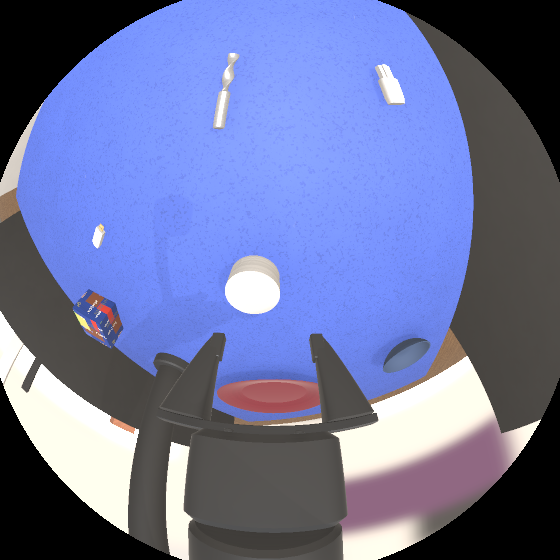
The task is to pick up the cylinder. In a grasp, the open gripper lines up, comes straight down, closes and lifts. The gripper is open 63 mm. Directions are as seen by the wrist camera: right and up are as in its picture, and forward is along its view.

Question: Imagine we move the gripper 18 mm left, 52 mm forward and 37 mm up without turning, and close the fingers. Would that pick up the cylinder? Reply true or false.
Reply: true

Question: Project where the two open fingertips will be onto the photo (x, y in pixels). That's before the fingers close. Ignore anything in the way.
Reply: (221, 285) and (283, 285)

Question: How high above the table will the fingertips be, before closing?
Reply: 14 mm

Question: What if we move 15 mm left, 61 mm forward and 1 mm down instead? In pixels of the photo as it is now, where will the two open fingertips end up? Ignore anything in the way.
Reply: (228, 319) and (286, 320)

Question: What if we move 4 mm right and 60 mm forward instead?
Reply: (244, 319) and (304, 320)

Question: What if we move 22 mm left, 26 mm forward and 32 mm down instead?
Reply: (213, 358) and (279, 360)

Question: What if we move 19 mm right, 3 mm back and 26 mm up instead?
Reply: (248, 303) and (335, 303)

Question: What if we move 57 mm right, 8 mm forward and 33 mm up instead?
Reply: (300, 292) and (374, 291)

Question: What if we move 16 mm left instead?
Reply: (206, 334) and (288, 337)

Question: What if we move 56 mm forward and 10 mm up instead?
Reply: (240, 311) and (301, 311)

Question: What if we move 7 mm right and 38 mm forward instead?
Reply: (244, 324) and (310, 324)
